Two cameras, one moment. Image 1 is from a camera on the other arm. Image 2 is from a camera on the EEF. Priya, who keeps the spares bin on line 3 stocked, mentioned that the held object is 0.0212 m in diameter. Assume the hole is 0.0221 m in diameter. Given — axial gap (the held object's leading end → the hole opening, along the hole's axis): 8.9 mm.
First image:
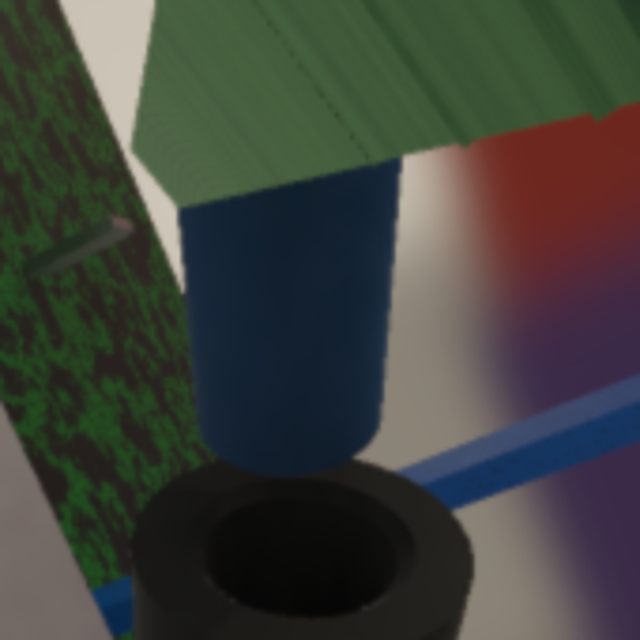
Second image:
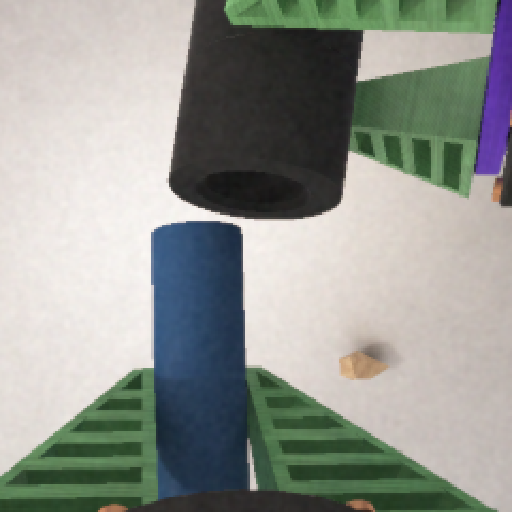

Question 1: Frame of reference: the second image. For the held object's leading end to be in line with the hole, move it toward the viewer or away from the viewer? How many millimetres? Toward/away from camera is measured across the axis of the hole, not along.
Toward, 5.7 mm
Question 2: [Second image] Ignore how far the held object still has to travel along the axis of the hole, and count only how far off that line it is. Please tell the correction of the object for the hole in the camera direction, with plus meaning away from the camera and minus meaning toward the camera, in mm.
-5.7 mm
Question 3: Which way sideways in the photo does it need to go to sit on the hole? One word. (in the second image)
right
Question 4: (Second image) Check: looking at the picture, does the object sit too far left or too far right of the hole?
Too far left
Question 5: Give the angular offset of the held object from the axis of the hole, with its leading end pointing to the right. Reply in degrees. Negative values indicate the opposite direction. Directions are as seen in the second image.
-9
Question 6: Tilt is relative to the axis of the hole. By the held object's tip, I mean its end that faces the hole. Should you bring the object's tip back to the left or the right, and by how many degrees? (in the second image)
The right, 9°
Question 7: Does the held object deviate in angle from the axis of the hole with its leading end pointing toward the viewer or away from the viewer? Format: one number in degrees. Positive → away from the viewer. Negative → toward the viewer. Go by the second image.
-2
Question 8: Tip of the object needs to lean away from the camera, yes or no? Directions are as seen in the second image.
Yes
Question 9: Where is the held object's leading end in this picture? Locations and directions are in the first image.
(288,414)
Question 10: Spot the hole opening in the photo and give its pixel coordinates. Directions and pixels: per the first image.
(300,541)
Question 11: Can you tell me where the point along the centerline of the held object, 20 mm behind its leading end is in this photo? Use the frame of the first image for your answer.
(287,254)
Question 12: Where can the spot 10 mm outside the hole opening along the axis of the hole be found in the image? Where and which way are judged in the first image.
(307,465)
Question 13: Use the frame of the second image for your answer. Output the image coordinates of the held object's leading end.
(196,232)
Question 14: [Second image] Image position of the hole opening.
(252,193)
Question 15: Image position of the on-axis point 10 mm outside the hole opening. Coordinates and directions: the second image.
(246,236)
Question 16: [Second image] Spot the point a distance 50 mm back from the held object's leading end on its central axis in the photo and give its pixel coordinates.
(201,449)
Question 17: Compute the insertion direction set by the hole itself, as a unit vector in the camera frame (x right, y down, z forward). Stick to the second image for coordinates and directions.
[0.15, -0.98, 0.09]
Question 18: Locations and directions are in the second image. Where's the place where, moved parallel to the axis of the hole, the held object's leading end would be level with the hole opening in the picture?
(202,196)
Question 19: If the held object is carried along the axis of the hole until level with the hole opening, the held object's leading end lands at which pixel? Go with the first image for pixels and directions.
(283,478)
